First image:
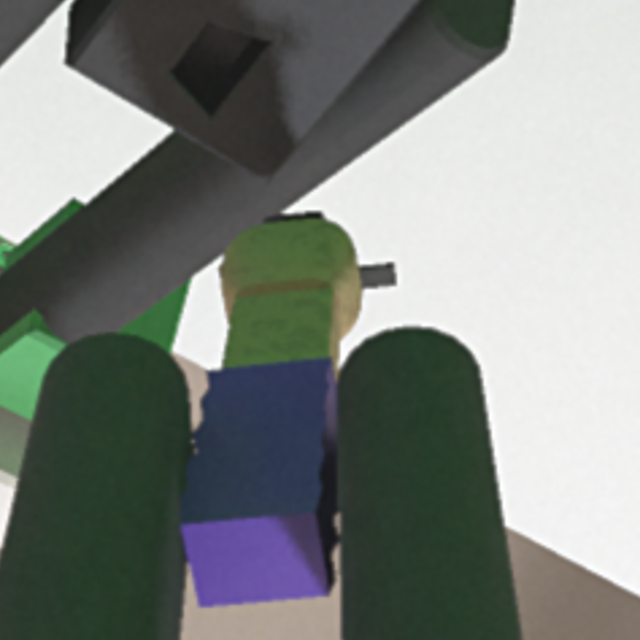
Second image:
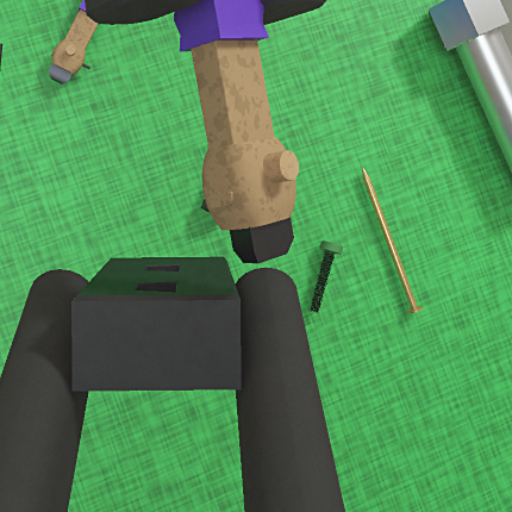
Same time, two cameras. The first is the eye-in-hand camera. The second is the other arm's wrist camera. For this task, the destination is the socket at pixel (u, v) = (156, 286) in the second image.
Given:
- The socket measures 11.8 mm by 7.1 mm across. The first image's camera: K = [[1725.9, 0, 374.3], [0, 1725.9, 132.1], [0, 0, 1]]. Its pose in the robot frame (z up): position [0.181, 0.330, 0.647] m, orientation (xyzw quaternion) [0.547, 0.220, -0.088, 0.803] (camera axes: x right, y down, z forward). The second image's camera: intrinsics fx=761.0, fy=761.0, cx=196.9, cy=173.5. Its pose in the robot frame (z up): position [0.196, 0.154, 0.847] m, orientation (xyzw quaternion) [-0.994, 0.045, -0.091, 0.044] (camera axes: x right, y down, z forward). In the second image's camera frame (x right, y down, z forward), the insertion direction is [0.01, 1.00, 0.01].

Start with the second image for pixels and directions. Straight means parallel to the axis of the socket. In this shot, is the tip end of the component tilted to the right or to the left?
It's tilted to the right.
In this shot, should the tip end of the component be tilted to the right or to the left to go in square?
It should be tilted to the left.
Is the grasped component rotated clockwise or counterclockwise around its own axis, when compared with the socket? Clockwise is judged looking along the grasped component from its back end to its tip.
clockwise
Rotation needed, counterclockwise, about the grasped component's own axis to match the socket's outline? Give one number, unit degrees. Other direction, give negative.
+45
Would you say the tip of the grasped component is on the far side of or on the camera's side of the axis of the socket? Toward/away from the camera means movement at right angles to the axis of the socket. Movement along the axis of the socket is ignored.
camera's side
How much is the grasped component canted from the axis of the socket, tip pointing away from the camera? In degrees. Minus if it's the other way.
0
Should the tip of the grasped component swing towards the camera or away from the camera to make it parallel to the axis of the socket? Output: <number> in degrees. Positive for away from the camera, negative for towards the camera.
0
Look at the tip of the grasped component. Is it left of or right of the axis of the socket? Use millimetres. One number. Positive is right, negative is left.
+18.6
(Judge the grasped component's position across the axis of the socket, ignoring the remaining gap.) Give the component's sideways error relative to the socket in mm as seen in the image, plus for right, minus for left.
+18.6 mm
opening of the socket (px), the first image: (215, 65)
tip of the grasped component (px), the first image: (298, 229)
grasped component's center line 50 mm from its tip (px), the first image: (265, 486)
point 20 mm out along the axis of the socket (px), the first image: (222, 155)
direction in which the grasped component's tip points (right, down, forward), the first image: [0.02, -0.41, 0.91]
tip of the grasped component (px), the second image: (262, 259)
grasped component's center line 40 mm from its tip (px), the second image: (221, 25)
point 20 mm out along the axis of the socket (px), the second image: (155, 176)
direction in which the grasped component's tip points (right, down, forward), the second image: [0.18, 0.98, 0.01]
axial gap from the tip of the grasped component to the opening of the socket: 6.0 mm
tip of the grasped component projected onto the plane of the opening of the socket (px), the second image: (262, 294)
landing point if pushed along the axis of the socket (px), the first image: (294, 202)
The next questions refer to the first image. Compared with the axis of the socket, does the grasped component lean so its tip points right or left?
right
